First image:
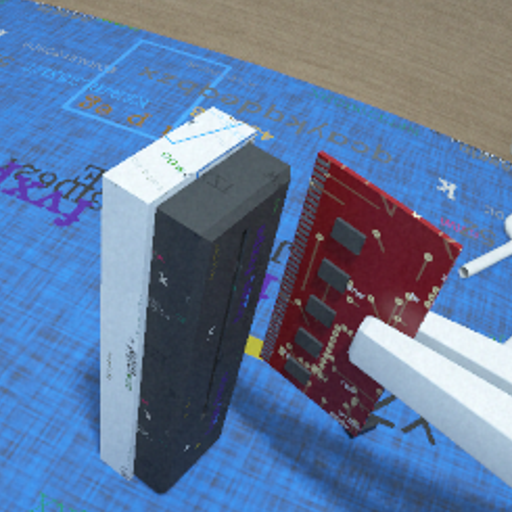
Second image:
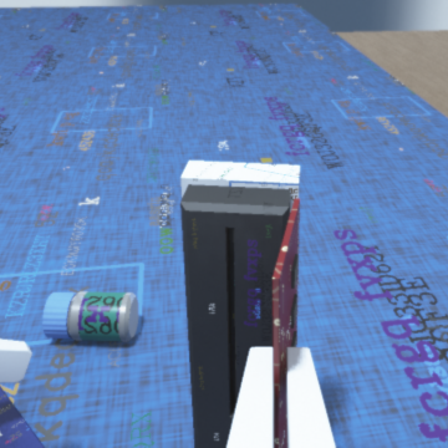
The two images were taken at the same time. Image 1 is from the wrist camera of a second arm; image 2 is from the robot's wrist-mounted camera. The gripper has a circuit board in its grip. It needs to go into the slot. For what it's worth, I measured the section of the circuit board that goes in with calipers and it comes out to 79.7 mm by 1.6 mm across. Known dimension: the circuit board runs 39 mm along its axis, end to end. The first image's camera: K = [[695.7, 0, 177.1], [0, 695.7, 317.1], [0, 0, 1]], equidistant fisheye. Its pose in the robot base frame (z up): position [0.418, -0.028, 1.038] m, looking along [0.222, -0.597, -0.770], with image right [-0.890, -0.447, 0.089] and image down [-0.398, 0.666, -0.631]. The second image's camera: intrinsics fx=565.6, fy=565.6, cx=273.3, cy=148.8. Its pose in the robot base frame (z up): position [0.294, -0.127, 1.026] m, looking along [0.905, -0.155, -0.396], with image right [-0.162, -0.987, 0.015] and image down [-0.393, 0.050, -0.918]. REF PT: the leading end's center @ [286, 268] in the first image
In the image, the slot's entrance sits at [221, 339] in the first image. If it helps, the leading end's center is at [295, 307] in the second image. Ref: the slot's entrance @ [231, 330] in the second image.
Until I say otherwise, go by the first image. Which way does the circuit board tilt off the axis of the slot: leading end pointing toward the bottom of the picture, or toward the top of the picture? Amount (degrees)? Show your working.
Leading end at [286, 268]
20 mm back along its center line: [344, 312]
If it were straight, that would be at [348, 308]
The difference has a component of 5.8 px toward the bottom of the picture
At about 3.84 px/mm, that's 5.8 / 3.84 = 1.5 mm
Its rear end leans asin(1.5 / 20) = 4° that way, so its leading end points toward the top of the picture
Answer: 4° up
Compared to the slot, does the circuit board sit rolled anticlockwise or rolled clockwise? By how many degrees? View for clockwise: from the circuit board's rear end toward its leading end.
1° anticlockwise
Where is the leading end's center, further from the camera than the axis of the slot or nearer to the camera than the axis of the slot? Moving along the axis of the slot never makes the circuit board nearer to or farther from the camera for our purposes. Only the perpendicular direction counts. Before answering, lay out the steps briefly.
The first image: leading end at [286, 268], slot at [221, 339]
The second image: leading end at [295, 307], slot at [231, 330]
Let g be the gap along the axis, d the offset away from the first image's camera, and s the offset downward in the first image
s ≈ -25.2 mm
In the first image it looks 3.3 mm out along the axis: 0.96 g + 0.29 d + 0.02 s = 3.3
In the second image it looks 18.7 mm across the axis (right is positive): 0.76 d - 0.65 s = 18.7
Solving: g = 3.0 mm, d = 3.1 mm
Answer: Further
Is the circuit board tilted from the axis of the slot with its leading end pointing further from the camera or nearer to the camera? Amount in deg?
3° further
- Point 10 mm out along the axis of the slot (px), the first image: [251, 360]
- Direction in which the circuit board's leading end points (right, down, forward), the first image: [-0.70, -0.59, 0.40]
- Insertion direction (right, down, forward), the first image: [-0.76, -0.54, 0.35]
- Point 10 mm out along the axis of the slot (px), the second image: [227, 351]
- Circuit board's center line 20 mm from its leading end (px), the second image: [286, 351]
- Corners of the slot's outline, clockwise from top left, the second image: [226, 232], [233, 232], [236, 414], [230, 413]
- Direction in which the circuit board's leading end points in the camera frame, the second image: [0.16, -0.39, 0.90]
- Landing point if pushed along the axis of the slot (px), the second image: [295, 301]
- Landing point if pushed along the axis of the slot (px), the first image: [276, 262]
